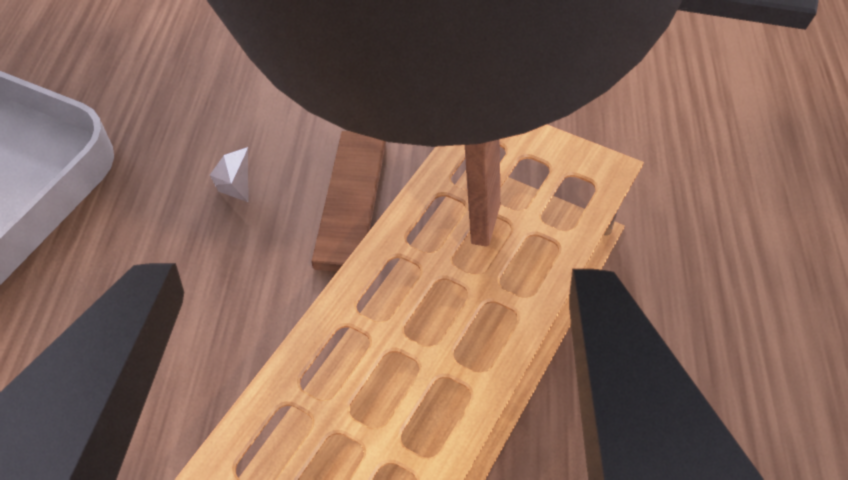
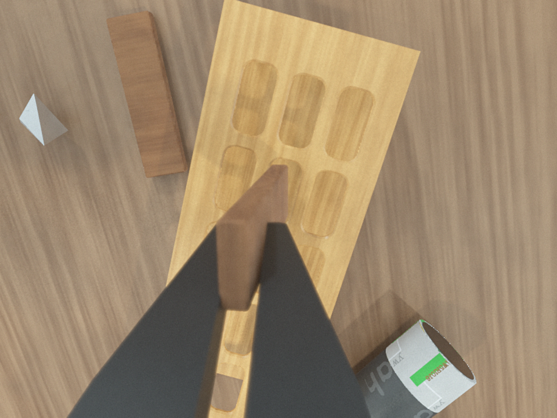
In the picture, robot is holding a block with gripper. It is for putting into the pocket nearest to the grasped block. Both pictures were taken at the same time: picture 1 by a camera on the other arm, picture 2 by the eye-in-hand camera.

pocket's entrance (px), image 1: (482, 242)
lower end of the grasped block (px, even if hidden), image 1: (486, 223)
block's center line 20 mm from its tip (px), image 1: (484, 179)
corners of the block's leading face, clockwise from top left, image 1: (484, 202), (499, 204), (487, 246), (472, 243)
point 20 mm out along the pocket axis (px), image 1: (485, 201)
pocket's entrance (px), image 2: (279, 193)
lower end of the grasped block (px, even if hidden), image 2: (279, 190)
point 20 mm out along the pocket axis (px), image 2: (276, 207)
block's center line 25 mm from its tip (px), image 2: (267, 210)
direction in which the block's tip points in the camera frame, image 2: [0.13, -0.26, 0.96]
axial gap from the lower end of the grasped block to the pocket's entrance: 6.6 mm
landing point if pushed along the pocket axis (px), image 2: (280, 186)
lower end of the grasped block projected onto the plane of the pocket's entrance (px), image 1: (485, 236)

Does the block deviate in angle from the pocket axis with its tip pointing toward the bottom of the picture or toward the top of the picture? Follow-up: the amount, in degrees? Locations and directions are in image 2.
0°

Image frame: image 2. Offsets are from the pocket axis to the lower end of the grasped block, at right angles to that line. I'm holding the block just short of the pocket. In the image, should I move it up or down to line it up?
down

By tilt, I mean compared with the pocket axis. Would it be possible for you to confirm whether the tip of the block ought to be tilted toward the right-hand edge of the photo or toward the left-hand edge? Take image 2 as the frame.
It ought to be tilted toward the left-hand edge.

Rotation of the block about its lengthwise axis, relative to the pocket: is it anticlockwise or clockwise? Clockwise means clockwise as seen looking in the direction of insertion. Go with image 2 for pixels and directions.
anticlockwise

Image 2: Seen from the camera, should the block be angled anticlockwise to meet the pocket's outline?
No

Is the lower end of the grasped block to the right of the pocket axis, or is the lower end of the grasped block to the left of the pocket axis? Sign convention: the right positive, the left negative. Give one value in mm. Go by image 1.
0.7
